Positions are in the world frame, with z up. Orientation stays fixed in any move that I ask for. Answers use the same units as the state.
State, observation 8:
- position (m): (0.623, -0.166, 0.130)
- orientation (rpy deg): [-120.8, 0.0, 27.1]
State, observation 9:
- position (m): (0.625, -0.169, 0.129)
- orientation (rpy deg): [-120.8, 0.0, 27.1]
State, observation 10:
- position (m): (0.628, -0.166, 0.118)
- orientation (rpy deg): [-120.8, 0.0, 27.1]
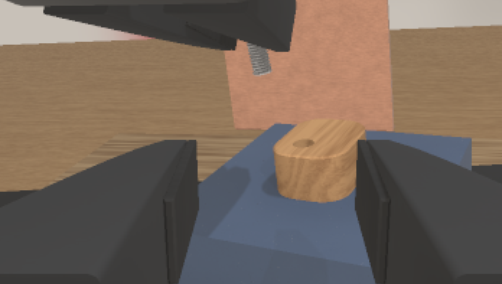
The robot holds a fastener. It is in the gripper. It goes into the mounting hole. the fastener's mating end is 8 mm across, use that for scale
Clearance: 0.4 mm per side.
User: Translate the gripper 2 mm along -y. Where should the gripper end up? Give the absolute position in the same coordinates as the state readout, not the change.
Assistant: (0.628, -0.168, 0.118)
